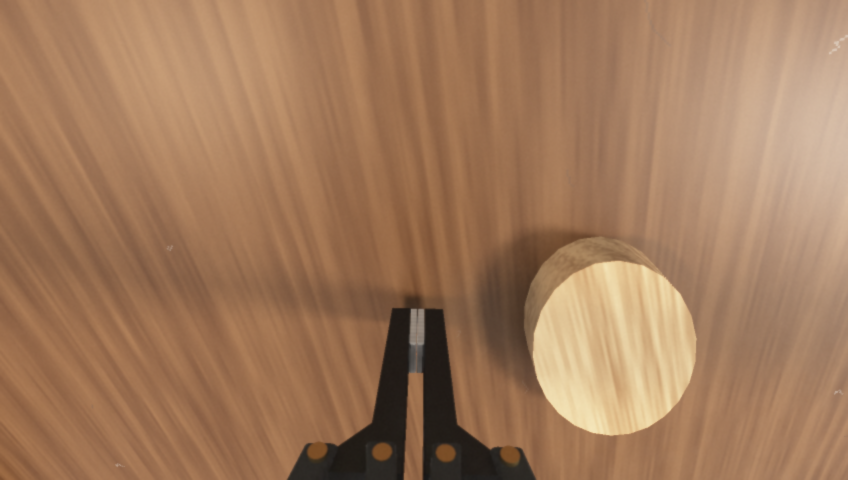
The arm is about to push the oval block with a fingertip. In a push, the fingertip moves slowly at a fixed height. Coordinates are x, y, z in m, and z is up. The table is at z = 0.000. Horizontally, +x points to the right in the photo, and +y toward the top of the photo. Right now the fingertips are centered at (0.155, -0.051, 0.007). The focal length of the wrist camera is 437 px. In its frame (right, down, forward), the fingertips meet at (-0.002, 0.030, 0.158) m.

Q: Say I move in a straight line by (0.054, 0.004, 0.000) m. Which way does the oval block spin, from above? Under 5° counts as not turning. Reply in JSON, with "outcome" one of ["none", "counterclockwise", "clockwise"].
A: {"outcome": "clockwise"}

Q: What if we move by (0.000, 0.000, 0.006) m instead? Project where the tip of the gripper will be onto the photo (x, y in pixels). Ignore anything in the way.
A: (417, 334)

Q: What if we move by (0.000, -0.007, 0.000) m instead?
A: (417, 337)
